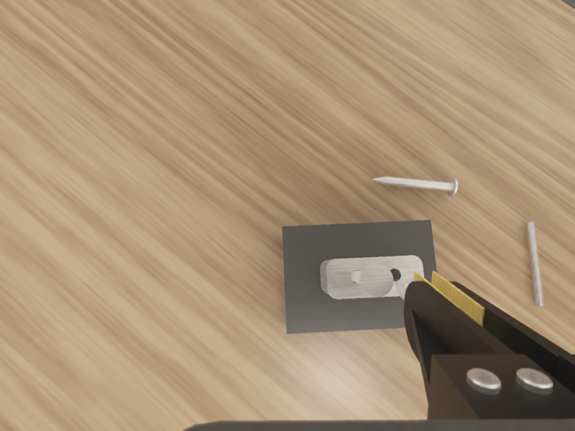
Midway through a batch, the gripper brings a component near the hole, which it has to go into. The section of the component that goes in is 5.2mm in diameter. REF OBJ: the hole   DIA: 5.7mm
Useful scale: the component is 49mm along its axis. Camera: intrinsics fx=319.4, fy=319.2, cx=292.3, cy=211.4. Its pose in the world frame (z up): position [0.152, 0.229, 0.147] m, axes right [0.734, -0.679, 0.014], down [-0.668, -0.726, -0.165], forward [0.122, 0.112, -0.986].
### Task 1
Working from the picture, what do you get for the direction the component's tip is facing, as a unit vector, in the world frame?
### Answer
[0.19, 0.18, -0.97]

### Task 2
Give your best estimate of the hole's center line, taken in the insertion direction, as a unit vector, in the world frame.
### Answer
[0.00, 0.00, -1.00]

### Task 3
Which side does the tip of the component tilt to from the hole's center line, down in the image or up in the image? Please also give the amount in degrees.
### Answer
up, 15°

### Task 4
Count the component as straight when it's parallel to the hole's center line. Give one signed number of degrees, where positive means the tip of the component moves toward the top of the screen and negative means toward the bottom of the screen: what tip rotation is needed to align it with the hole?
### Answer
-15

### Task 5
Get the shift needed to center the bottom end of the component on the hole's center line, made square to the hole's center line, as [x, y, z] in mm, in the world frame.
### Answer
[2.3, 2.3, 0.0]

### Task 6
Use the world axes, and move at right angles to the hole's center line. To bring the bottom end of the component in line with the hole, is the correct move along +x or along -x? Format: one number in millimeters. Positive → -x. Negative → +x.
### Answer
-2.3
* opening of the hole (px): [394, 275]
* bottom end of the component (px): [395, 282]
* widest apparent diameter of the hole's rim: 13 px
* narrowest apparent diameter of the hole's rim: 13 px
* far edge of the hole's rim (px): [401, 275]
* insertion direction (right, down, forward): [-0.01, 0.17, 0.99]
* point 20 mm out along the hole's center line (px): [411, 276]
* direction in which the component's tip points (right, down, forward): [0.01, -0.10, 1.00]
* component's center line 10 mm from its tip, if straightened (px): [404, 283]
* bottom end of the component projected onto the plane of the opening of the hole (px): [394, 282]
